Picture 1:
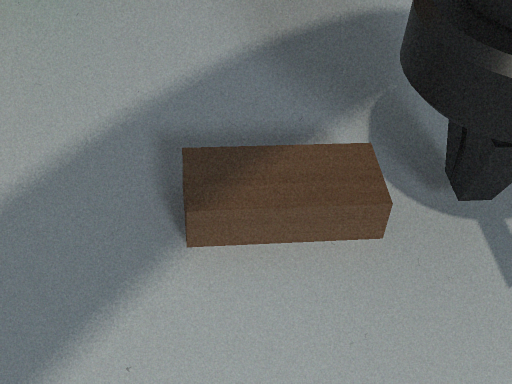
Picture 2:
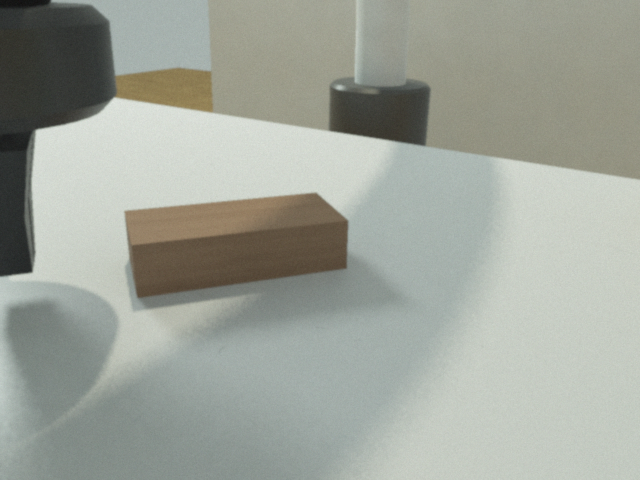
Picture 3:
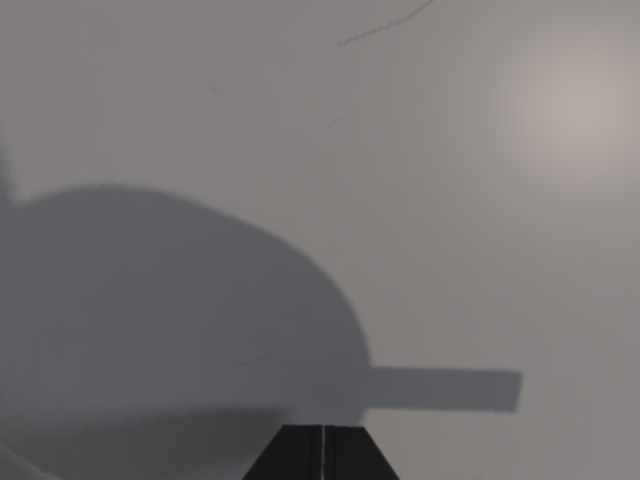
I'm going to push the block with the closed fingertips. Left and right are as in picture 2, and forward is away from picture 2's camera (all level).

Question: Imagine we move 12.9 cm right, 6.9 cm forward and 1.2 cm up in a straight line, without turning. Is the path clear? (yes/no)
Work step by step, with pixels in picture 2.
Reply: Path of the gripper's tip: (12, 266) to (381, 180)
Height above the table: 0.9 cm to 2.1 cm
After 3.1 cm, a finger hits the block at (127, 223).
Answer: no
